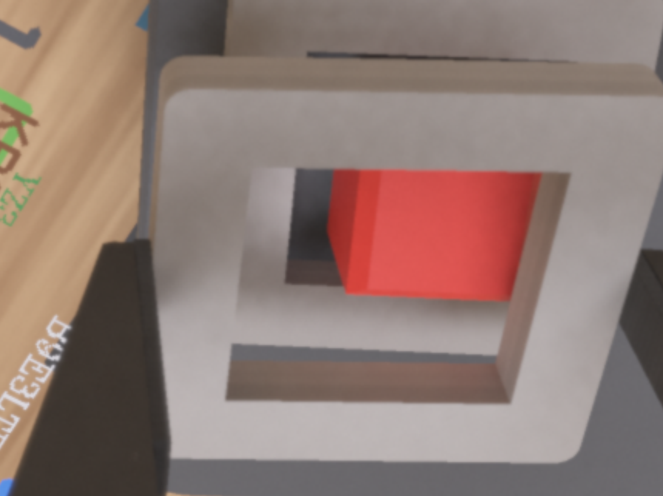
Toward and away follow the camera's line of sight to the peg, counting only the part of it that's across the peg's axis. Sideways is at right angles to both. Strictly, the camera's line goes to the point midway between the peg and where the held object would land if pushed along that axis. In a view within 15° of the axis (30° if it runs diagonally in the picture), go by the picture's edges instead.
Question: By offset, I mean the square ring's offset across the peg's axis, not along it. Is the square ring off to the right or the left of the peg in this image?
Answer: The left

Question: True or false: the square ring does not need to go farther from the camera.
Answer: False

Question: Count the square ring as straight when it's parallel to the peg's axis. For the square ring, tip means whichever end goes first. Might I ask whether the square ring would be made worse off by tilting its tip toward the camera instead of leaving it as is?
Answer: Yes

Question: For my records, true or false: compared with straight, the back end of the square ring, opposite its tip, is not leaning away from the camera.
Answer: False
